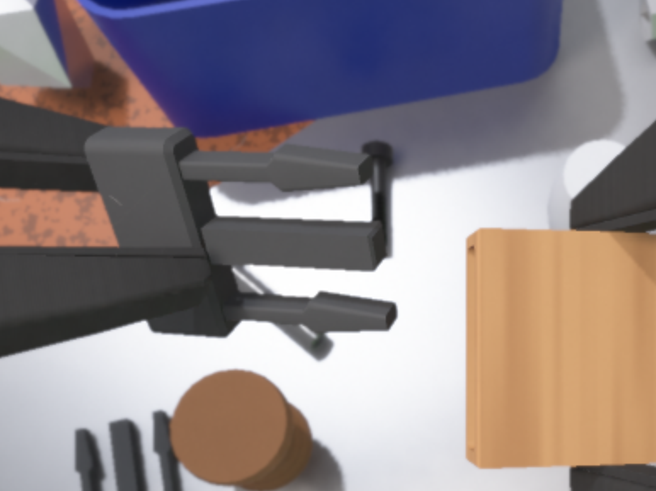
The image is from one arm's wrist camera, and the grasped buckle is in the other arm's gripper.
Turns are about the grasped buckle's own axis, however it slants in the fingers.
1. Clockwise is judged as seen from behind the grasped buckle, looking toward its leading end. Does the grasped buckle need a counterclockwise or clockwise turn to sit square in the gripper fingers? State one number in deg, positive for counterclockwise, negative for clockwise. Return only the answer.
-30.4
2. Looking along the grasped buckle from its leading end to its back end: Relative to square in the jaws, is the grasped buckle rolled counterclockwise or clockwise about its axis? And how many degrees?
clockwise, 30.4°
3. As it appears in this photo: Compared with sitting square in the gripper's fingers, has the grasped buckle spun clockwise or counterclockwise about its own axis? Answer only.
clockwise
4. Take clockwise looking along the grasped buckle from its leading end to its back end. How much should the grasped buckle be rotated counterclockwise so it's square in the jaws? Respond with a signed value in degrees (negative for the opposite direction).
30.4
